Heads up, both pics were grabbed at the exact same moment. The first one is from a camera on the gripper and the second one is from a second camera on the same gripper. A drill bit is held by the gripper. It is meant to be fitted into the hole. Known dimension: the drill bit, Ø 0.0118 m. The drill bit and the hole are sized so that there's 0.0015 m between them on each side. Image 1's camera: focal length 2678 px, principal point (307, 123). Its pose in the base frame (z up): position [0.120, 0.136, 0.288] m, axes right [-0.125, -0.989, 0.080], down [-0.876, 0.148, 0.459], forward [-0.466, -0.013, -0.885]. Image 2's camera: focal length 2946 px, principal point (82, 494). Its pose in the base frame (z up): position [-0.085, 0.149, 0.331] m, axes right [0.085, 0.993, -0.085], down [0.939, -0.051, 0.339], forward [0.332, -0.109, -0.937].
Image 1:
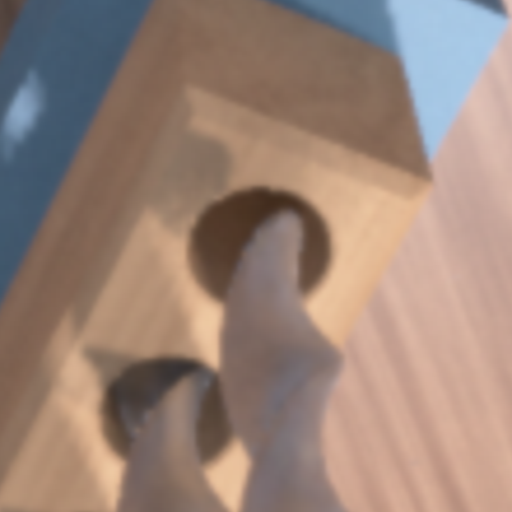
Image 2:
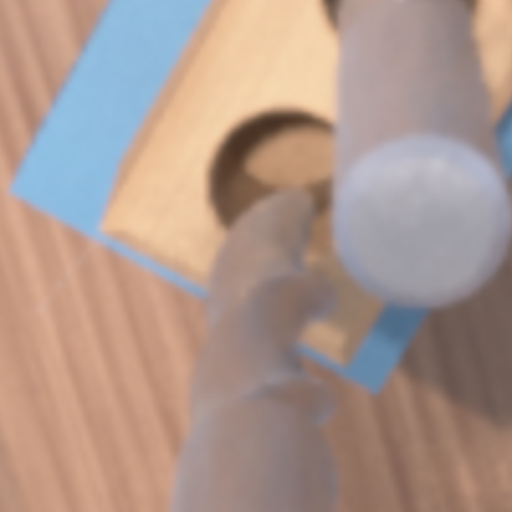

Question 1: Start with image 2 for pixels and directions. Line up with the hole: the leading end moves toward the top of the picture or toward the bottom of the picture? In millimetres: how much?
up, 3.6 mm
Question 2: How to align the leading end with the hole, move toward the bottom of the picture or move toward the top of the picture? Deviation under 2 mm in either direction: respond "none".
up
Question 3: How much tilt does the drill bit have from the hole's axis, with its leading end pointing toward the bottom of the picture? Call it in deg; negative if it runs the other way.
0
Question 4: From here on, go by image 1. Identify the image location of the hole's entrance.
(259, 252)
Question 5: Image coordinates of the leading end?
(268, 260)
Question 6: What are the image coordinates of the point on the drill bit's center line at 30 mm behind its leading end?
(291, 431)
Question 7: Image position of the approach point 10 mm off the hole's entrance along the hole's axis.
(266, 303)
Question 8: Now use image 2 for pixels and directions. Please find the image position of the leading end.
(277, 243)
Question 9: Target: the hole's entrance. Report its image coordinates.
(285, 185)
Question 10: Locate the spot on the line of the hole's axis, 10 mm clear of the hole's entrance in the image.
(283, 211)
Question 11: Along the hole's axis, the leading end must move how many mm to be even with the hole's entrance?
7.9 mm
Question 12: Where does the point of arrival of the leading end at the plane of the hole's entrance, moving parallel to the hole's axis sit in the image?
(279, 222)
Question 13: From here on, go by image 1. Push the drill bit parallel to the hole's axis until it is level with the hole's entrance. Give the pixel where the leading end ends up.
(263, 221)
